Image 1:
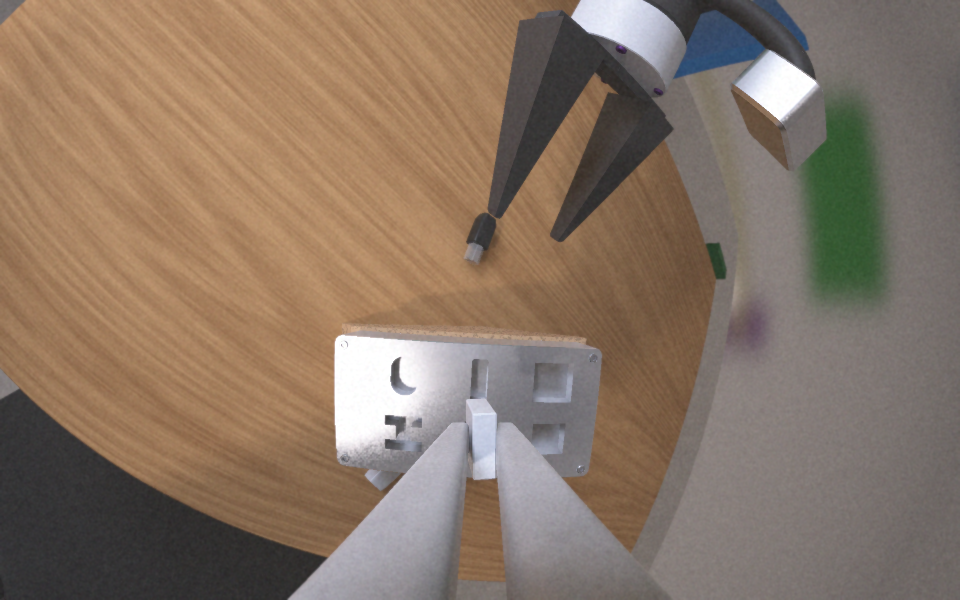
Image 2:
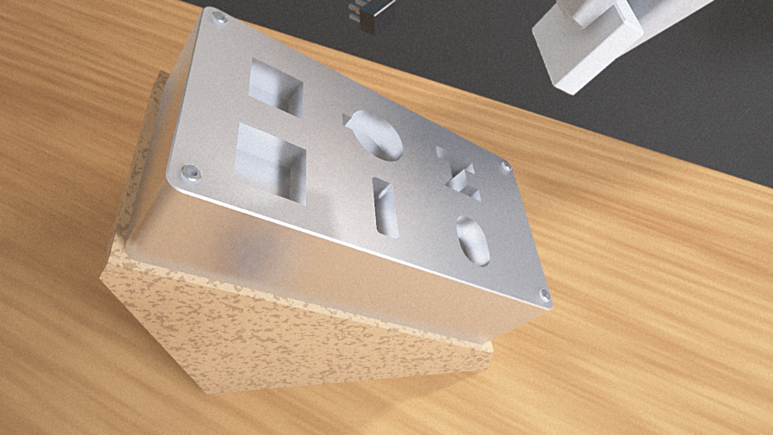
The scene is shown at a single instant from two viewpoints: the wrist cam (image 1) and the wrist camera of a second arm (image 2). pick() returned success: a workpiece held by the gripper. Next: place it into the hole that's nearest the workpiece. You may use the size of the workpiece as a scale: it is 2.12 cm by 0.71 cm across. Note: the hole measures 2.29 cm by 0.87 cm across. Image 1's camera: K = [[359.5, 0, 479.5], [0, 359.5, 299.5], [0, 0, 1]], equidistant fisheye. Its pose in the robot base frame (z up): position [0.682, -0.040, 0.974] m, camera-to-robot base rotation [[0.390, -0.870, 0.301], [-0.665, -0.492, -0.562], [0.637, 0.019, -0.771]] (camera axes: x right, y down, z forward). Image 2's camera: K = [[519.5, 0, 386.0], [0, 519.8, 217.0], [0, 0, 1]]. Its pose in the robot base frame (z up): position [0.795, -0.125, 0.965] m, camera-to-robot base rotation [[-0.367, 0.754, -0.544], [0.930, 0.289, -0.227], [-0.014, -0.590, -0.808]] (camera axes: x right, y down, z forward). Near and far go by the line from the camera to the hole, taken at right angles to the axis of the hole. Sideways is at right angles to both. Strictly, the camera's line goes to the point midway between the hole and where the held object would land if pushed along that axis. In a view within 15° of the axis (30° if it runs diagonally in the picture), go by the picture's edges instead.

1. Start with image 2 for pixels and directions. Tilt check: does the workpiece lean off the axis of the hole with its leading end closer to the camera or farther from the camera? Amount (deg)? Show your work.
If it were straight, the workpiece would be seen about 75° from end-on
It's seen about 70° from end-on
Its rear end leans 75 - 70 = 5° closer to the camera, so its leading end points farther from the camera
Answer: Farther, 5°
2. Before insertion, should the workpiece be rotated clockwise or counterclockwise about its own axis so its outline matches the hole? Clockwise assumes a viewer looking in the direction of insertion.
Clockwise
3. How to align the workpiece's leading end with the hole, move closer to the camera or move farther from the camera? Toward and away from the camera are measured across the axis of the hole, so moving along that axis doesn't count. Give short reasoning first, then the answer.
Leading end at [550, 61], hole at [385, 206]
Gap along the axis ≈ 66.0 mm
Pushed straight in, it lands at [392, 201]
Its miss has a component of 8.8 px farther from the camera
Scale that way ≈ 1.85 px/mm
Offset = 8.8 / 1.85 = 4.8 mm
Answer: Closer
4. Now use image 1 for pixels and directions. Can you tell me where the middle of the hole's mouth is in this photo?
[479, 380]
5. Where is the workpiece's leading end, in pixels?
[476, 428]
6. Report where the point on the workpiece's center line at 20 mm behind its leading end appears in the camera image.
[484, 447]
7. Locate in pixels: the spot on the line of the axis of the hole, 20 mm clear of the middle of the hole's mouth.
[481, 389]
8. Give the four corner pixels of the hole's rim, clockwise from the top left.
[472, 358], [488, 359], [486, 402], [469, 401]
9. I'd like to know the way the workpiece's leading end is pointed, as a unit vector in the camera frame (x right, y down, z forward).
[-0.13, 0.06, 0.99]
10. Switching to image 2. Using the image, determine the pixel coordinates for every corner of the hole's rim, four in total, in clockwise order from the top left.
[371, 175], [392, 184], [399, 240], [376, 232]
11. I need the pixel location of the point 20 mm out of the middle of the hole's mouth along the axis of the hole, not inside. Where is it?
[424, 171]
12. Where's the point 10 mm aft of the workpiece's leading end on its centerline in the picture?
[582, 31]
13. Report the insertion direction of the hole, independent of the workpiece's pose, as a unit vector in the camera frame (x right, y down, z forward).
[-0.59, 0.51, 0.62]
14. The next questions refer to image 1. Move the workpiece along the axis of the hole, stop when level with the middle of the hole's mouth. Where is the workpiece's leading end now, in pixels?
[472, 386]
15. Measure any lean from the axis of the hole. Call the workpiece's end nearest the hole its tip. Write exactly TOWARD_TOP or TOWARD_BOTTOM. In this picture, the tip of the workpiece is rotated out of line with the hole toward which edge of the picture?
TOWARD_BOTTOM
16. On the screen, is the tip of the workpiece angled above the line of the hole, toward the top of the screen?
No
